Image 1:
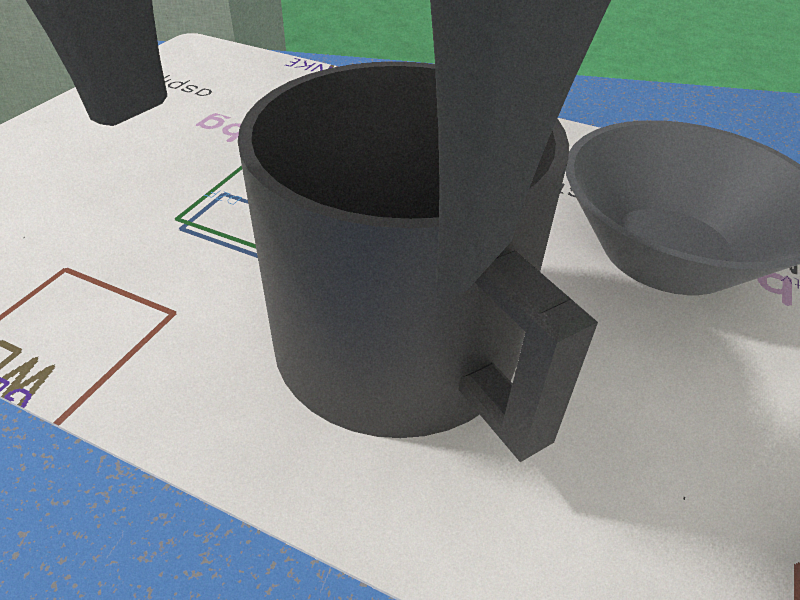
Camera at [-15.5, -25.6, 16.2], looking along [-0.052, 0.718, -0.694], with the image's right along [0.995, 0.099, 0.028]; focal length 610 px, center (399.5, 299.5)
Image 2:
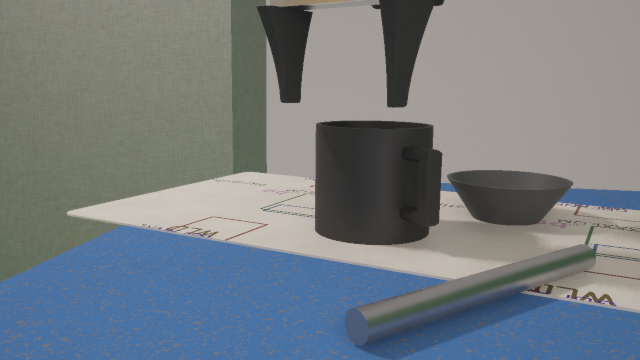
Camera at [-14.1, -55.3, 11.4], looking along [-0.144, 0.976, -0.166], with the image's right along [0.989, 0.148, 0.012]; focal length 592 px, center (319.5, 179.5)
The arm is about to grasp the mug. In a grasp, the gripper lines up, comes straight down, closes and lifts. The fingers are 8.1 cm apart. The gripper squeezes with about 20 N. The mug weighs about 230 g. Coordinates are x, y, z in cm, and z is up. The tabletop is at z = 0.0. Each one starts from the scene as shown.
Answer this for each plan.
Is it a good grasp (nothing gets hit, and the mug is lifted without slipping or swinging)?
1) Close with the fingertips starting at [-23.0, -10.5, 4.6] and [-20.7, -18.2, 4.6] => No.
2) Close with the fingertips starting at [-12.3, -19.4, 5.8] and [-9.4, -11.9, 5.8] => No.
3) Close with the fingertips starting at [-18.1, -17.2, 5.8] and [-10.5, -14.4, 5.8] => Yes.
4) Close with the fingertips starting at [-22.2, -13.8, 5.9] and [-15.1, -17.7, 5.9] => No.
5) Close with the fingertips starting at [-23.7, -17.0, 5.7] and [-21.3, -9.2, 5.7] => No.
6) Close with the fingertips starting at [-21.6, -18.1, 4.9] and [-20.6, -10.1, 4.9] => No.
